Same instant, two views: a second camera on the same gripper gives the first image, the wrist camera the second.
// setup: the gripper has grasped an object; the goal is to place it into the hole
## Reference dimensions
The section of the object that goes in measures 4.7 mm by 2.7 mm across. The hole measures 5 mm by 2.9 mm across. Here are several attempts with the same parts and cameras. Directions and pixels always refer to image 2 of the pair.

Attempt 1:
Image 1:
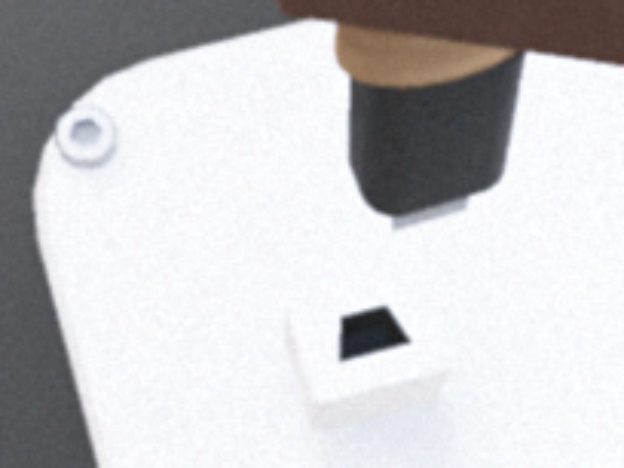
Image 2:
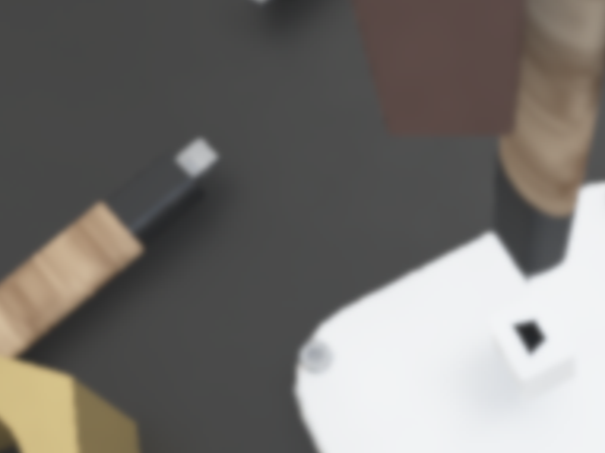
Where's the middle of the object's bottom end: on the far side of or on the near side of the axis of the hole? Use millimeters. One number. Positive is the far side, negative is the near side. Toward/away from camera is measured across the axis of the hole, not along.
-2
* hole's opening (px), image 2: [530, 334]
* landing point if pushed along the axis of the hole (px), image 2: [538, 345]

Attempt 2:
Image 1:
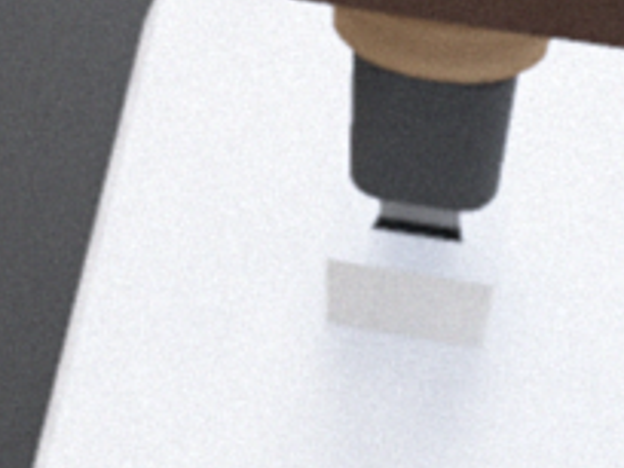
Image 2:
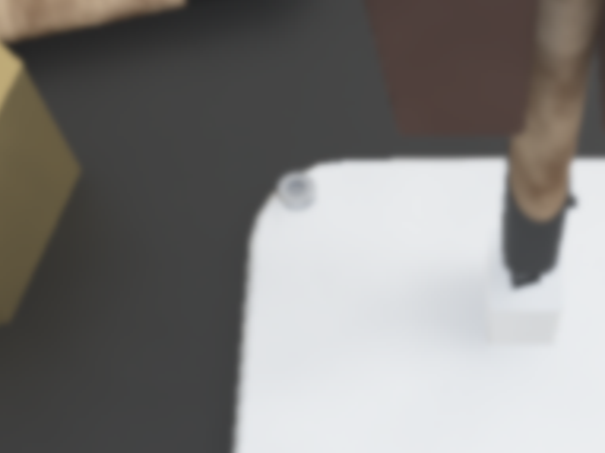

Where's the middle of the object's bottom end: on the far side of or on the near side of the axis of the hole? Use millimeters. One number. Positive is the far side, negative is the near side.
0
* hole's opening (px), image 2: [525, 268]
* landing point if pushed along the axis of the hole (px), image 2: [525, 268]

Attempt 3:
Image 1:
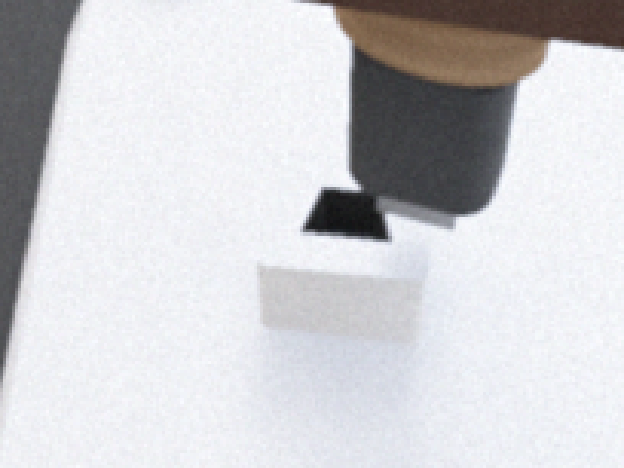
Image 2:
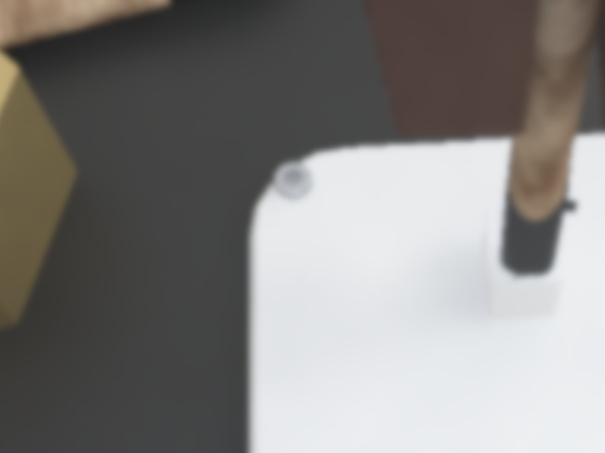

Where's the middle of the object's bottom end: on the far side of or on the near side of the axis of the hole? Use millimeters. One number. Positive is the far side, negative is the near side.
-4
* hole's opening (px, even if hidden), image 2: [523, 242]
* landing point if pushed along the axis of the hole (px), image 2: [524, 276]

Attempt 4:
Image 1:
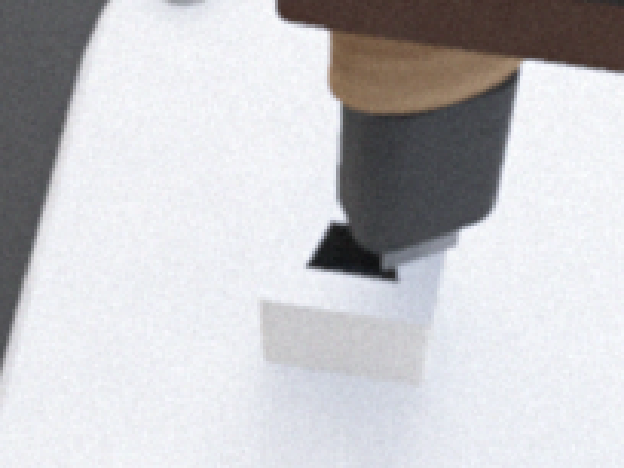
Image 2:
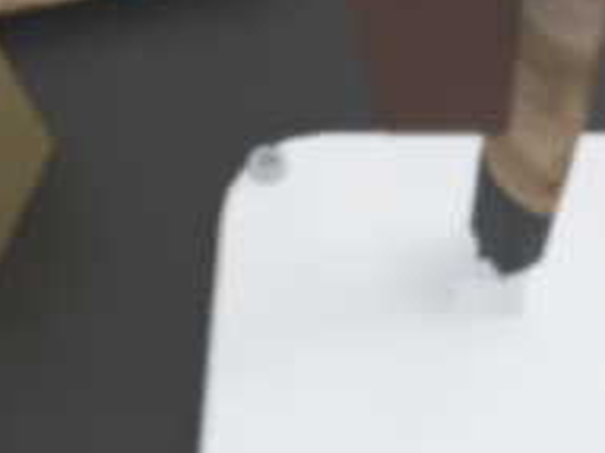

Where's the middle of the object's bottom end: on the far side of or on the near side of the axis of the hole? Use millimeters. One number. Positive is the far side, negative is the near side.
-3
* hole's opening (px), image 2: [492, 238]
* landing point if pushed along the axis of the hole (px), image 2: [502, 262]
